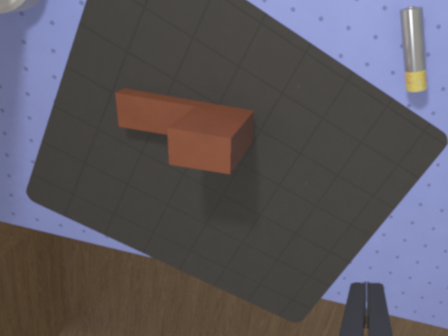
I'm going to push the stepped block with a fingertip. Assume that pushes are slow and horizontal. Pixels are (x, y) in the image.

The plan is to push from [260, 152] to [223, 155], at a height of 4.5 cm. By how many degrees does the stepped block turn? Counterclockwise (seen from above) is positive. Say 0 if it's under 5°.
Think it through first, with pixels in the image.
In the image, it goes mostly left.
The center of mass is at [201, 130]. Projected to the push's height, it's at [193, 138].
The push's line passes below the center of mass.
Pushing left, below the center of mass, turns it clockwise.
Answer: -8
